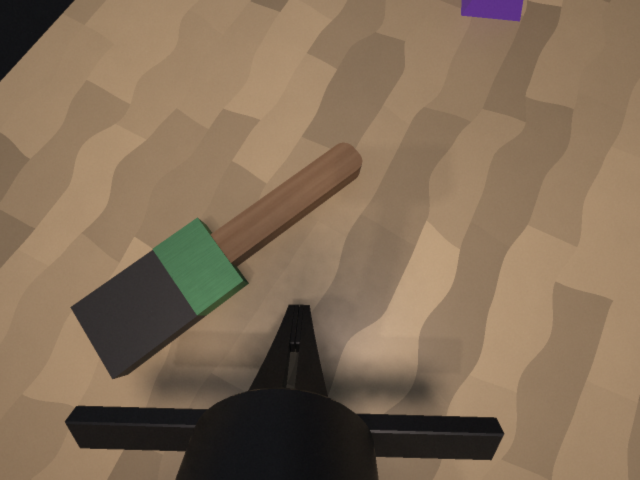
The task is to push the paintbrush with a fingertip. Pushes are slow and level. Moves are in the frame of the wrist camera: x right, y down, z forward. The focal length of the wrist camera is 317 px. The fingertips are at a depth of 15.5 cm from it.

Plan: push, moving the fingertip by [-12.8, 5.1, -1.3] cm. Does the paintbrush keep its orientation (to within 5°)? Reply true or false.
true
